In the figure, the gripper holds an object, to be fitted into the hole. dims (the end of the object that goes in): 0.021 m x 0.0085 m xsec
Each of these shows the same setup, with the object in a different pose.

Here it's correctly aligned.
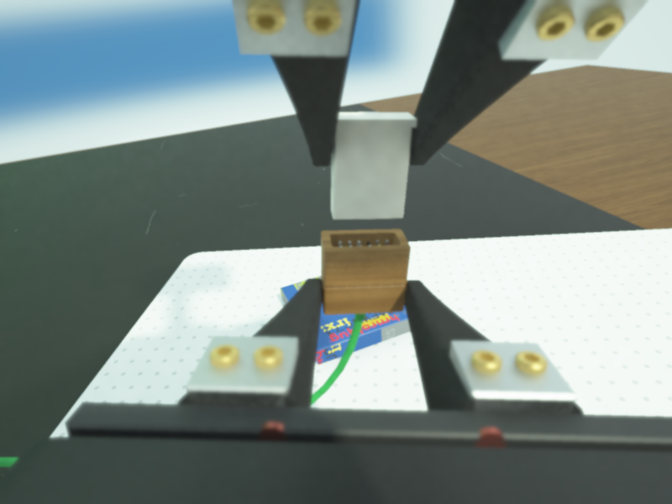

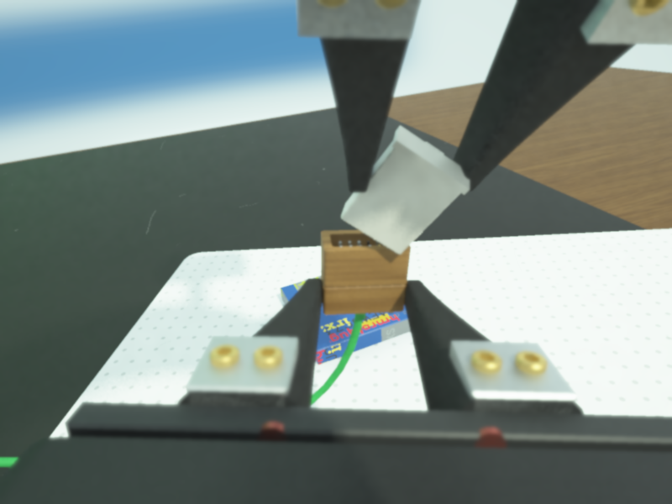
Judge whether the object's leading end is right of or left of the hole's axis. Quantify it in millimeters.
Right, 2.2 mm

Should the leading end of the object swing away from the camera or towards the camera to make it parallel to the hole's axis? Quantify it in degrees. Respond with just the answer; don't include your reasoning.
Towards, 15°

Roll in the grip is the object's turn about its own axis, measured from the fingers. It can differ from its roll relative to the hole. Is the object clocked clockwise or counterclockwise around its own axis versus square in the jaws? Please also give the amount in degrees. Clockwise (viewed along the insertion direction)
Clockwise, 20°

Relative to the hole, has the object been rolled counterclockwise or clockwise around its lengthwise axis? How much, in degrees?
Clockwise, 15°

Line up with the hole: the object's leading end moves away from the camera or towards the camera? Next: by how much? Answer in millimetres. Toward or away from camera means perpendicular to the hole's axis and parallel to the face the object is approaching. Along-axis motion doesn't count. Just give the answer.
Away, 4.8 mm
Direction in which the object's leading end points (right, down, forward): [-0.49, 0.60, 0.63]

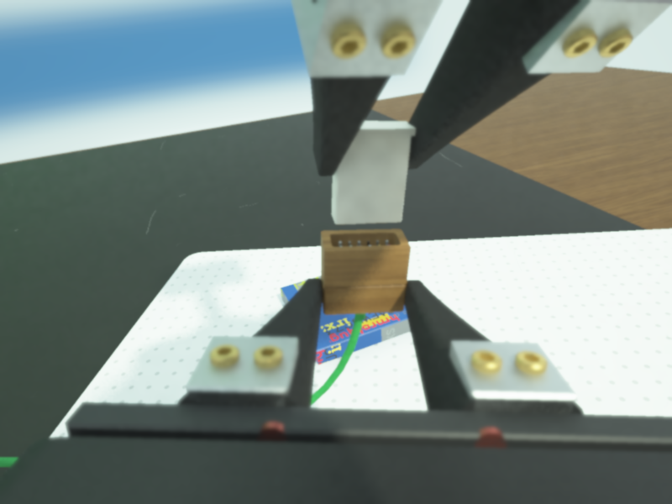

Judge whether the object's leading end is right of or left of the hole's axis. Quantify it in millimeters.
0.0 mm

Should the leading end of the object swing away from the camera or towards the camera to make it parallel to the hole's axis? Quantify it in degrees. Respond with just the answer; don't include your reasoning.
0°

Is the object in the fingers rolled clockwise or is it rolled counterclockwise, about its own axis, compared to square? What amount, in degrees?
Clockwise, 9°

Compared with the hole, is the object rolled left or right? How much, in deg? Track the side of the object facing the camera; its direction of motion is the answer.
Right, 3°

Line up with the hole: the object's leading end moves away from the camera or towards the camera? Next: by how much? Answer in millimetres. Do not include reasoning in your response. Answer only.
Towards, 4.2 mm
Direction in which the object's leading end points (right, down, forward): [-0.03, 0.88, 0.48]

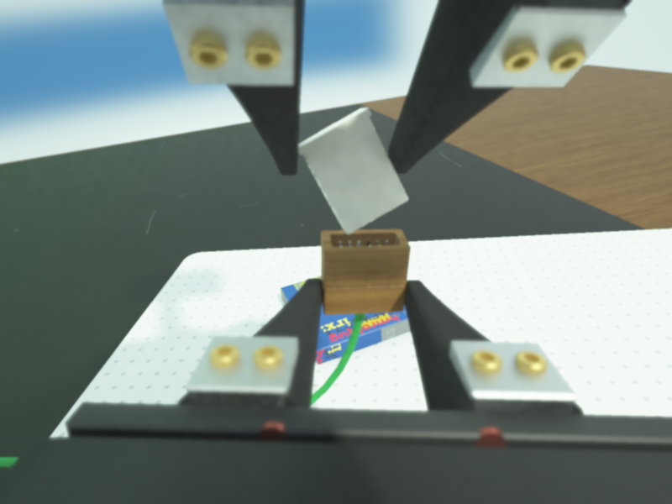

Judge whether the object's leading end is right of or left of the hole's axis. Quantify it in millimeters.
Right, 2.7 mm

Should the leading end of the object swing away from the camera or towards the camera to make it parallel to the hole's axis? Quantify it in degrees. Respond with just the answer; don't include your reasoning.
Away, 3°

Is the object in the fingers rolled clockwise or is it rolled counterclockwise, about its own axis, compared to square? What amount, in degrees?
Counterclockwise, 3°

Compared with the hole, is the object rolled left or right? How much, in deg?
Right, 7°

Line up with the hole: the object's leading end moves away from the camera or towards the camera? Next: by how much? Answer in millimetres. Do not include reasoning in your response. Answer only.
Towards, 0.7 mm
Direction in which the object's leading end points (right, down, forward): [0.47, 0.82, 0.34]

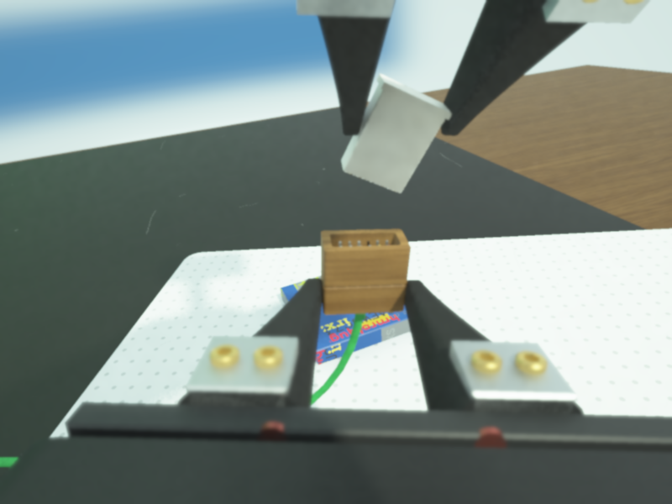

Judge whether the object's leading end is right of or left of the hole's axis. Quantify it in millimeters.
Right, 0.7 mm

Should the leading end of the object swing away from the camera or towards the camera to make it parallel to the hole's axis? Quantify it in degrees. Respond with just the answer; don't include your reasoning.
Towards, 4°

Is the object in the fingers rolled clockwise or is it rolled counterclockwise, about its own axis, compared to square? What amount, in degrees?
Clockwise, 2°

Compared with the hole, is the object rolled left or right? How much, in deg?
Left, 1°

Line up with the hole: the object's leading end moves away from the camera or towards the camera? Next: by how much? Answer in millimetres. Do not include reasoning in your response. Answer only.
Towards, 14.6 mm
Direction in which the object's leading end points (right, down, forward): [-0.41, 0.75, 0.51]

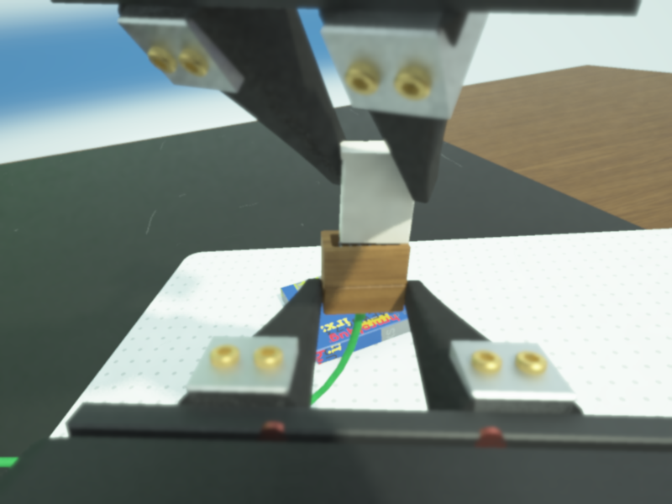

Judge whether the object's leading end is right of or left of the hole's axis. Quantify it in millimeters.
Right, 2.6 mm

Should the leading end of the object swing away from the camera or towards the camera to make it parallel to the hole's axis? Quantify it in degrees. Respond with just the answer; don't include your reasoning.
Towards, 4°

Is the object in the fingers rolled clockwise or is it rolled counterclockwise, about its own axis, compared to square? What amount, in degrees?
Counterclockwise, 32°

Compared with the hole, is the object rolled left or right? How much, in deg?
Left, 3°

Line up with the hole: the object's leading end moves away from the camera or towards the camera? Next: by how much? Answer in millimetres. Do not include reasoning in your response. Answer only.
Towards, 1.3 mm
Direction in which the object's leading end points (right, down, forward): [-0.03, 0.84, 0.54]

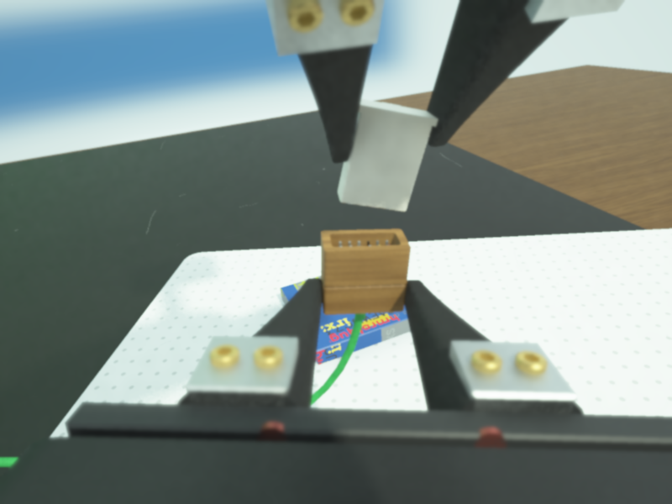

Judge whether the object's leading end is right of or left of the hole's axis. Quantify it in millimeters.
Right, 1.3 mm

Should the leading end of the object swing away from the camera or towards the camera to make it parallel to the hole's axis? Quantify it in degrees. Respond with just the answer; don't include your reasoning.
0°

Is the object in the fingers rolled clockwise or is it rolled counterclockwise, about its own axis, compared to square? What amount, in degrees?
Clockwise, 6°

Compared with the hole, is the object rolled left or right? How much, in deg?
0°

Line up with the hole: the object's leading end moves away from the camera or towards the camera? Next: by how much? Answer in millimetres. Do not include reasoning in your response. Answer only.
Towards, 5.6 mm
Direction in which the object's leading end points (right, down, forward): [-0.20, 0.85, 0.48]
